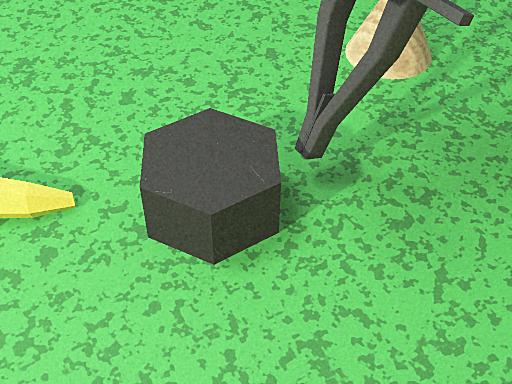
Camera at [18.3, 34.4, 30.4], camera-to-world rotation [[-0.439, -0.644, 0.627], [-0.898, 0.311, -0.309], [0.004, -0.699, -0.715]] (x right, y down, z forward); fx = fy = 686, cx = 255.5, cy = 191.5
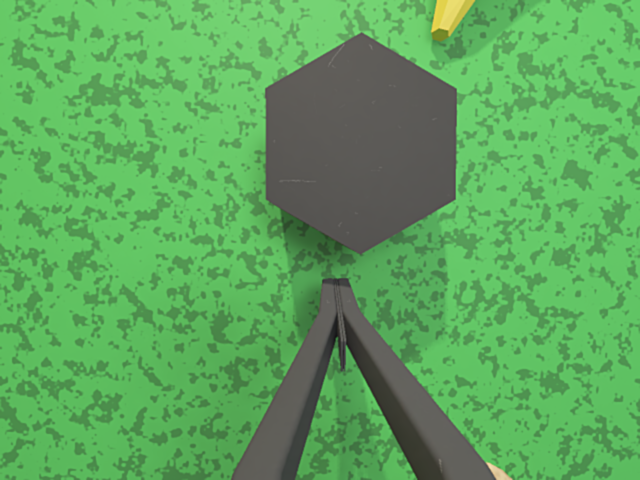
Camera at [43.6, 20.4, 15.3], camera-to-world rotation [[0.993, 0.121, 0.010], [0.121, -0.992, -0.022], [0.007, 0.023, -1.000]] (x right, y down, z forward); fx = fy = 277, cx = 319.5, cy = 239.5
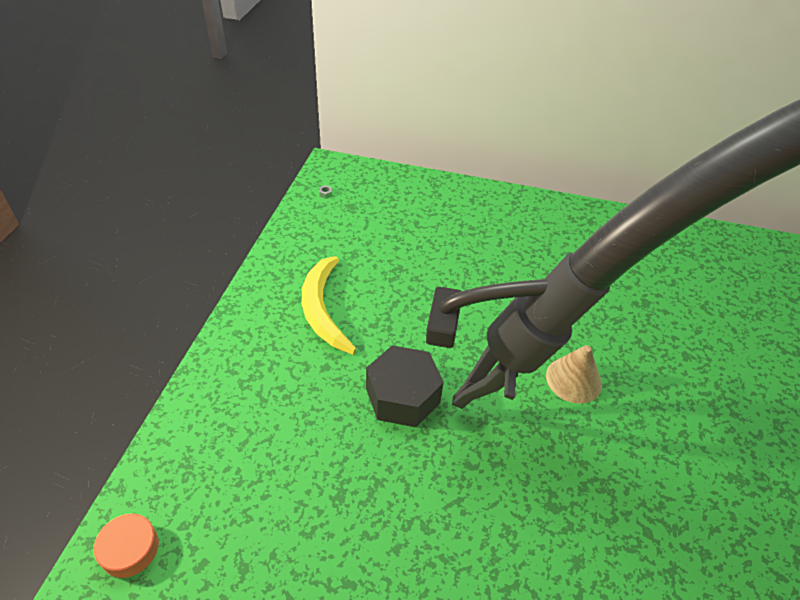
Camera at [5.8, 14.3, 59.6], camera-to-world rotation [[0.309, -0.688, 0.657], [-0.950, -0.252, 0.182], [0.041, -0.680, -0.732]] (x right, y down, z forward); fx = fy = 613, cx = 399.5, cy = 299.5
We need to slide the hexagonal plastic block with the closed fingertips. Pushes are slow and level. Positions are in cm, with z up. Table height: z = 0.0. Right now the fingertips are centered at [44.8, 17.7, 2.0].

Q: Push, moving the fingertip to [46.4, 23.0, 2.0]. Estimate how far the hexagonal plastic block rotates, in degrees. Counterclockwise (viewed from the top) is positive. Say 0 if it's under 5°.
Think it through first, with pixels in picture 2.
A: The push goes from [335, 290] to [383, 185].
In picture 2, it goes mostly up.
The center of mass is at [354, 158].
The push's line passes right of the center of mass.
Pushing up, right of the center of mass, turns it counterclockwise.
Answer: 25

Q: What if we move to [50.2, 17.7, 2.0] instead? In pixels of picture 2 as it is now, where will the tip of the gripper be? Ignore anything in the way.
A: [447, 304]

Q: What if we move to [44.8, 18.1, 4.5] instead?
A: [340, 295]

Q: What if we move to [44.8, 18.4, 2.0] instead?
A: [337, 276]
